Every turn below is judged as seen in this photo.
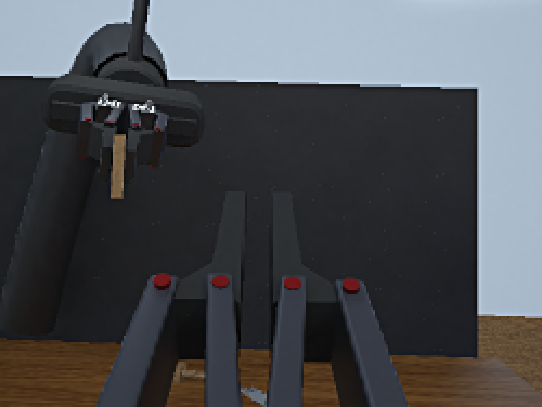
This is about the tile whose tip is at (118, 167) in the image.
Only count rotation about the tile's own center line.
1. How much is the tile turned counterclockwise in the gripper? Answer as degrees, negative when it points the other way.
5
